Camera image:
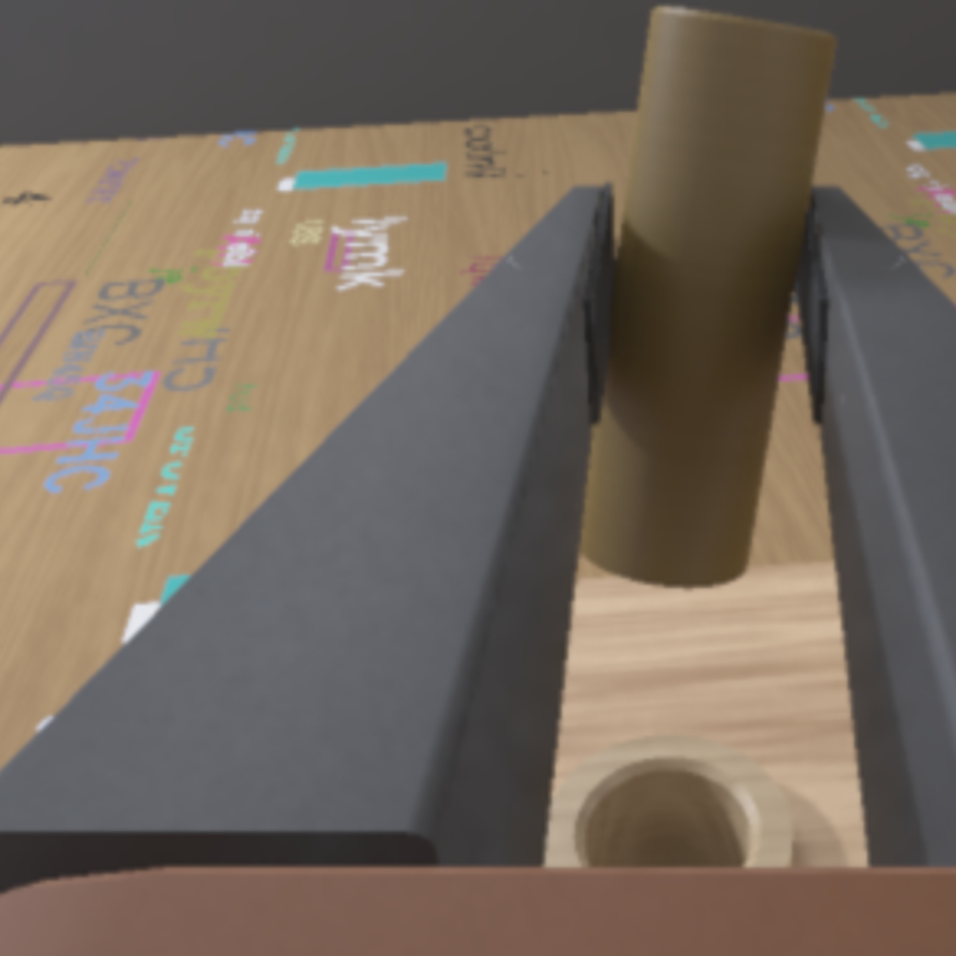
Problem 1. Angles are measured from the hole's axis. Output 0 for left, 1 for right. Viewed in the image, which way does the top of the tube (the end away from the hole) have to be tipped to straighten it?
0
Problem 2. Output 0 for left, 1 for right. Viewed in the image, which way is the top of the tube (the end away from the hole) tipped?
1
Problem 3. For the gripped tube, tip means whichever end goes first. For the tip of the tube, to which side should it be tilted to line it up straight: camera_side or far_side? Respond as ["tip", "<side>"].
["tip", "far_side"]
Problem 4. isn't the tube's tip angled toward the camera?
yes
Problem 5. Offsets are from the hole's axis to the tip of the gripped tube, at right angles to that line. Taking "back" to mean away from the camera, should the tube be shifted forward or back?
forward
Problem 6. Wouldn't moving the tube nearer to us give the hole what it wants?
Yes
